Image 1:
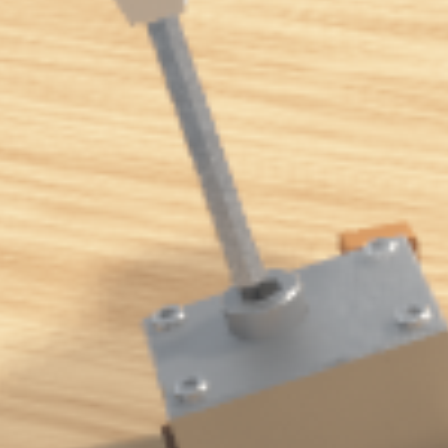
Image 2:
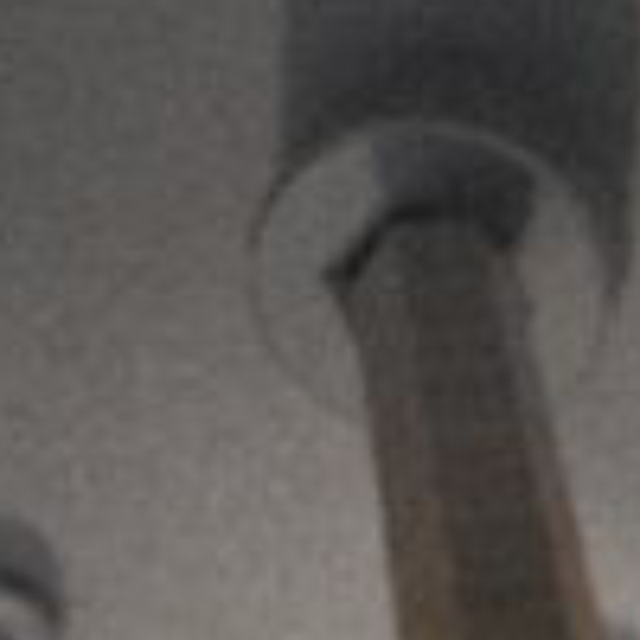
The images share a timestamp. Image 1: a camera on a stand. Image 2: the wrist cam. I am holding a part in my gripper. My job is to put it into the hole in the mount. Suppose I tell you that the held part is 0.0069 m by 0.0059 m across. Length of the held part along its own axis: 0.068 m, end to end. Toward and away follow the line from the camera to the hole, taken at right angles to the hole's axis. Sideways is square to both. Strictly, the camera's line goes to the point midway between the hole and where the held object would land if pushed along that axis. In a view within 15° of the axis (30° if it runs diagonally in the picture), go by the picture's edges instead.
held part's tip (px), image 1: [250, 284]
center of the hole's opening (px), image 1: [259, 290]
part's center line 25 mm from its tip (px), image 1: [207, 157]
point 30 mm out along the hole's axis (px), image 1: [215, 148]
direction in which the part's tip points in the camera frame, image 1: [0.32, 0.94, 0.10]
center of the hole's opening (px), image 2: [427, 291]
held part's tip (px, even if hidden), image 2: [434, 282]
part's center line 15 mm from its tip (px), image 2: [469, 467]
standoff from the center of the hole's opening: 1.5 mm
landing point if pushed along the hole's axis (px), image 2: [441, 267]
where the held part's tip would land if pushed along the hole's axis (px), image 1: [252, 291]
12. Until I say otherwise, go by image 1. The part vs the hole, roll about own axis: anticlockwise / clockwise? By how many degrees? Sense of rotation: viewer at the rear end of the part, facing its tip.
7° anticlockwise
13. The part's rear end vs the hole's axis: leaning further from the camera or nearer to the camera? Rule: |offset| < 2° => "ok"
further
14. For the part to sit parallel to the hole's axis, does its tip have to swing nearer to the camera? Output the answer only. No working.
no
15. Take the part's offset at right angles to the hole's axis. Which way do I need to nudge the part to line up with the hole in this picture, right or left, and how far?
Right, 1.2 mm
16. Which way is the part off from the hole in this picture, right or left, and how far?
Left, 1.2 mm
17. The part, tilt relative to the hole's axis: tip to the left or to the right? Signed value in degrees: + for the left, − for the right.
-1
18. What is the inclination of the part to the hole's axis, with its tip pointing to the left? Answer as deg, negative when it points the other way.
-1
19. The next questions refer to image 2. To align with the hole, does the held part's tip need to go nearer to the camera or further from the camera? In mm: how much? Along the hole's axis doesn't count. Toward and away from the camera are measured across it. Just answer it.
1.3 mm further
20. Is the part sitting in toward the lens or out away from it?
in
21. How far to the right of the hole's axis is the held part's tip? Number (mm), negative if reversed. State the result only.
0.1
